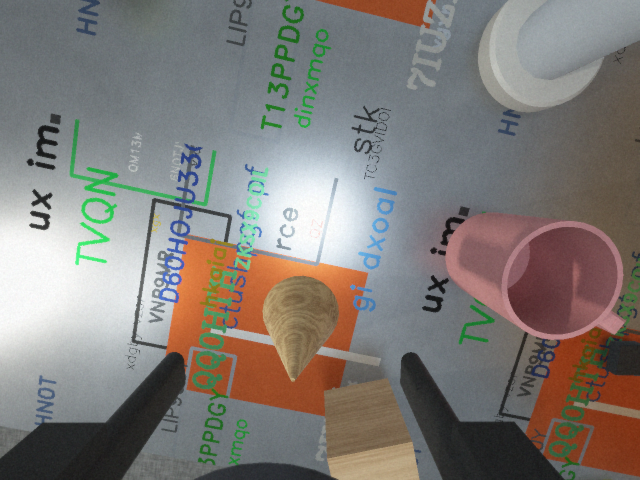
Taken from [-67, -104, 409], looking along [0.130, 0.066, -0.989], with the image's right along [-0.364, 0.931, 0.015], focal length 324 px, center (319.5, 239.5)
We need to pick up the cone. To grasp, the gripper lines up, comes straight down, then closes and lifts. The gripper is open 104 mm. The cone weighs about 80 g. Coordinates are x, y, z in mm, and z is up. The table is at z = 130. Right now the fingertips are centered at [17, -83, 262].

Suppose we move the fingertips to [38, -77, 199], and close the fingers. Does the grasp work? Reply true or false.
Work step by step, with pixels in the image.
Open fingertips: [220, 349] and [371, 349]
Their height above the table: 69 mm
Way in: clear.
The fingers overlap it by 36 mm from their tips.
Width at the pads: 24 mm
Once gripped, the pads press on it about 15° from head-on.
Weight: about 80 g
Center of mass: [299, 325], 0 mm horizontally from the middle of where it's gripped
The pads can hold that.
Answer: true

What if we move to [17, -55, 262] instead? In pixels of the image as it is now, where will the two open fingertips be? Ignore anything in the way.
[239, 390] and [450, 390]

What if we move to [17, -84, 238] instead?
[201, 345] and [387, 346]

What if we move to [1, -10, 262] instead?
[337, 392] and [546, 391]
